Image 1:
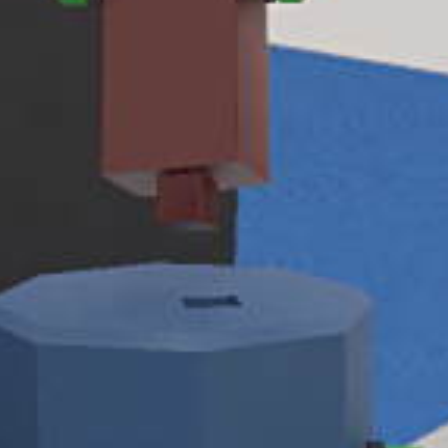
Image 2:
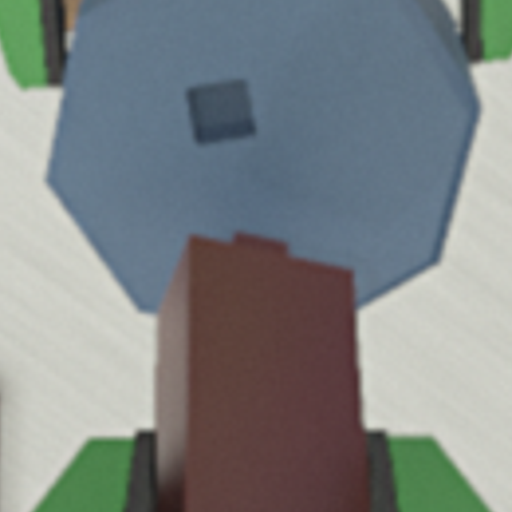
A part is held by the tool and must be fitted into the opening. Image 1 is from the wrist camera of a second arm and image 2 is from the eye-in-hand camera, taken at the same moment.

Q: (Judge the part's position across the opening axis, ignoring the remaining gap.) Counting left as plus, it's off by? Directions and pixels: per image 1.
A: 2 mm

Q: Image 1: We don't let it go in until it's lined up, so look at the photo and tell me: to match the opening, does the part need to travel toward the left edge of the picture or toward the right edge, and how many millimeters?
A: Toward the right edge, 2 mm

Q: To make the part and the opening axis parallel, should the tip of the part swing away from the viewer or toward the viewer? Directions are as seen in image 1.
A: Away

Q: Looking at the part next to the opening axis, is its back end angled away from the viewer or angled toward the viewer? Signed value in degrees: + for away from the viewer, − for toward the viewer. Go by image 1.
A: 21

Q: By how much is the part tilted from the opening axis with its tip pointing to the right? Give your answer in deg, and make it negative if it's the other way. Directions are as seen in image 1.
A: 0

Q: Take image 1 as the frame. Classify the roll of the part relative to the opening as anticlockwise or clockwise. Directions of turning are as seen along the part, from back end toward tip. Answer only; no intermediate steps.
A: Clockwise

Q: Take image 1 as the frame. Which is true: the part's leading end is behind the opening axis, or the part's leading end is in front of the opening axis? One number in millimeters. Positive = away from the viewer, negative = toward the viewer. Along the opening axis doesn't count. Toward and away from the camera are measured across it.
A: 11

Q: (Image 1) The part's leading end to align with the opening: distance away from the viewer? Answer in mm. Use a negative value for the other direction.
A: -11
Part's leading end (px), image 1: (187, 226)
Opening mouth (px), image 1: (210, 301)
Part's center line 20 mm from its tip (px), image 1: (186, 35)
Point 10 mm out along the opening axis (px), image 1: (209, 196)
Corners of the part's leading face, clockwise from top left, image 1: (155, 223), (201, 219), (218, 229), (173, 233)
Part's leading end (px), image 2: (253, 255)
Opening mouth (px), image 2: (221, 112)
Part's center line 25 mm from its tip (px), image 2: (258, 481)
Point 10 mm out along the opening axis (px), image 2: (219, 152)
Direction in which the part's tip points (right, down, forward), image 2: [-0.02, -0.67, 0.74]
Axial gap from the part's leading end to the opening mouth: 6 mm
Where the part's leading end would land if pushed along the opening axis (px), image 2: (253, 231)
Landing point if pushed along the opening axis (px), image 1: (187, 280)

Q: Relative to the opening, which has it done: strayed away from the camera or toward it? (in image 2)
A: away

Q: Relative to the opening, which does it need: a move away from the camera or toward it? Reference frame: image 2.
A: toward
